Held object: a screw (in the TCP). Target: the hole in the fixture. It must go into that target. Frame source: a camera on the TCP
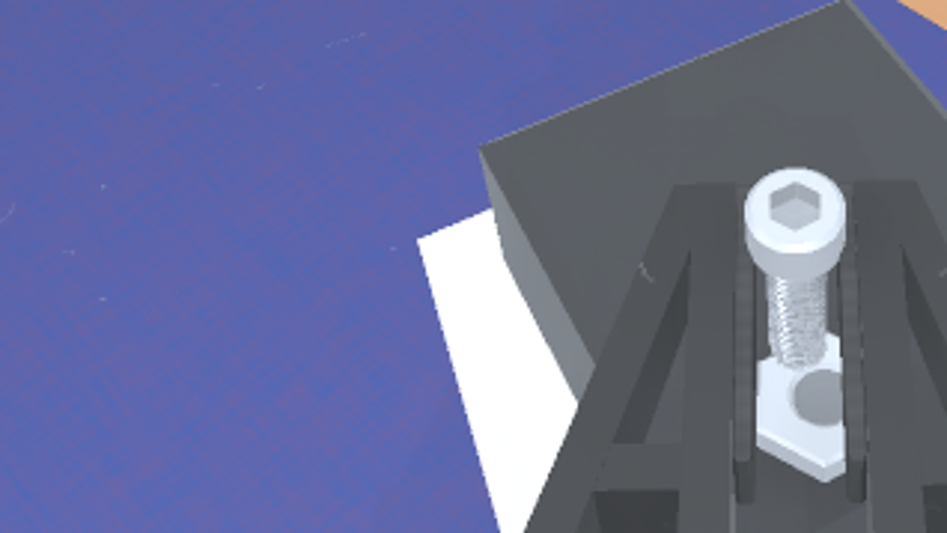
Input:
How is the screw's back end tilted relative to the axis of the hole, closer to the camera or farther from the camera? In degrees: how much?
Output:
closer, 4.8 degrees
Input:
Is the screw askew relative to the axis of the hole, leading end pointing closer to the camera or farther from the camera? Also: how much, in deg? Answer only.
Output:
farther, 4.8 degrees
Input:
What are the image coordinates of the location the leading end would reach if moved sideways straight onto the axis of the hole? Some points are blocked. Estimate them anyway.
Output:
(824, 342)
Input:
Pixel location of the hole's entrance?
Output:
(824, 393)
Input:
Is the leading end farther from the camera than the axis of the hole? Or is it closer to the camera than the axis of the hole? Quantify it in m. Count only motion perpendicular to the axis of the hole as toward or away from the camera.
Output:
closer, 0.0003 m
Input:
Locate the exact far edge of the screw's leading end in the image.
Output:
(798, 320)
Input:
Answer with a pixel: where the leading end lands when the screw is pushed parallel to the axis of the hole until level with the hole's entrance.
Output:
(799, 396)
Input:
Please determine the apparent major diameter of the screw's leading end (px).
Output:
56 px
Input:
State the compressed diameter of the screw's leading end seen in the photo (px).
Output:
51 px
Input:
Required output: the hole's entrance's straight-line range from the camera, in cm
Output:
14.4 cm
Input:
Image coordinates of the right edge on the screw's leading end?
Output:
(826, 345)
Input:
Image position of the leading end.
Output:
(798, 345)
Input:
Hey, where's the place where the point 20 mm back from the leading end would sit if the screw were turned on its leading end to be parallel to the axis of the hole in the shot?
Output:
(795, 198)
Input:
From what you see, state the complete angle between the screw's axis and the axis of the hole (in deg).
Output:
4.8 degrees
